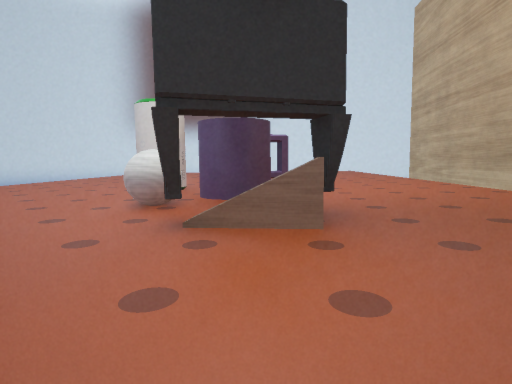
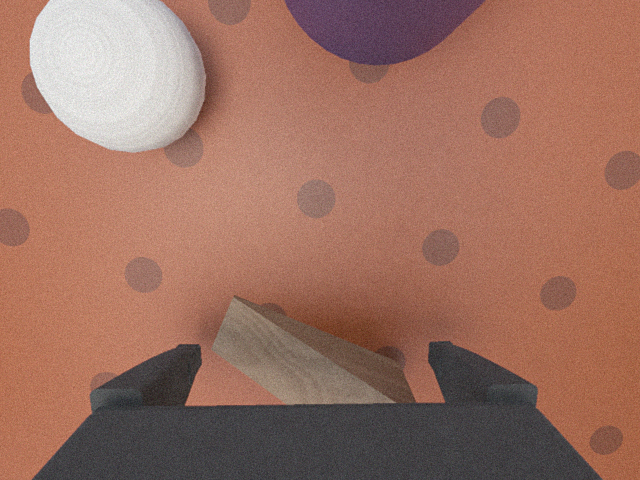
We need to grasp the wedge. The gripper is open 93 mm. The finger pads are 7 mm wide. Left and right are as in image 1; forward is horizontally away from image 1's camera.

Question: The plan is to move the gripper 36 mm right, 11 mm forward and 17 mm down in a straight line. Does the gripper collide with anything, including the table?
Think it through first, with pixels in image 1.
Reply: Path of the gripper's tip: [255, 194] to [307, 217]
Height above the table: 17 mm to 0 mm
After 19 mm, a finger hits the wedge at [210, 209].
Answer: Yes.
